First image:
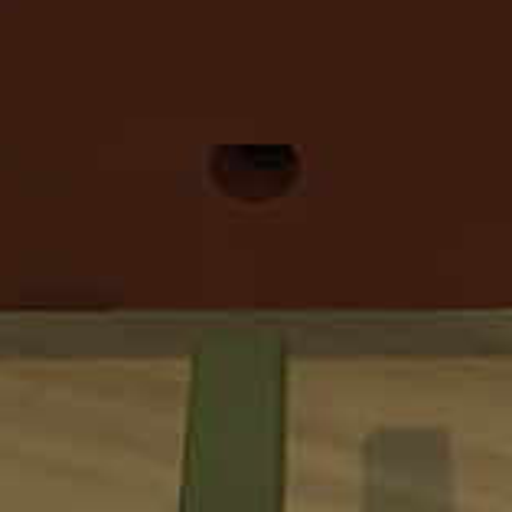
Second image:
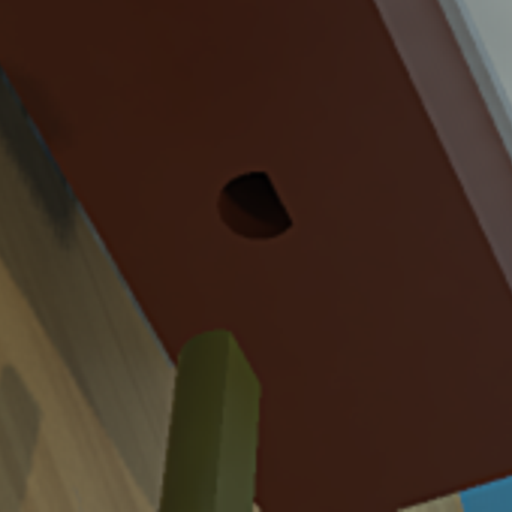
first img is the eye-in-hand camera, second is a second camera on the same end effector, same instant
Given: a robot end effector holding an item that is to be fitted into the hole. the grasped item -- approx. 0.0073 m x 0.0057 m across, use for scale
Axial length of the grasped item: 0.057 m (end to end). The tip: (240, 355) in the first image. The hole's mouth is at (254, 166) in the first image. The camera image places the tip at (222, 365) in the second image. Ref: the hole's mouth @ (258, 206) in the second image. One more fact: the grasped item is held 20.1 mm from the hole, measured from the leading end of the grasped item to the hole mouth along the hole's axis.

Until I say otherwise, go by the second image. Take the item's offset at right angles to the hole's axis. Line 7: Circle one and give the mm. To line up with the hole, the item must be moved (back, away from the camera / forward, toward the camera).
Forward, toward the camera, 1.1 mm
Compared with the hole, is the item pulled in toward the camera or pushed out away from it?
Pushed out
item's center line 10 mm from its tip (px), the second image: (213, 460)
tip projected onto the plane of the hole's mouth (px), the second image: (234, 214)
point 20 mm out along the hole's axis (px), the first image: (240, 328)
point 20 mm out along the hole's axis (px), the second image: (249, 356)
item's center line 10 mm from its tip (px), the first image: (234, 457)
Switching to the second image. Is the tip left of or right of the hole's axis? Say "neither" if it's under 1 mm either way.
left
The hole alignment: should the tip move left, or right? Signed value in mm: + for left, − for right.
-2.2
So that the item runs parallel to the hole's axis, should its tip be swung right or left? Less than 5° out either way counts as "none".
none
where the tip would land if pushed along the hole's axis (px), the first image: (254, 190)
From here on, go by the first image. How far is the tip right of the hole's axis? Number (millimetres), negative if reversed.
0.2
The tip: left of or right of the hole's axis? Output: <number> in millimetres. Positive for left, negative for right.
-0.2
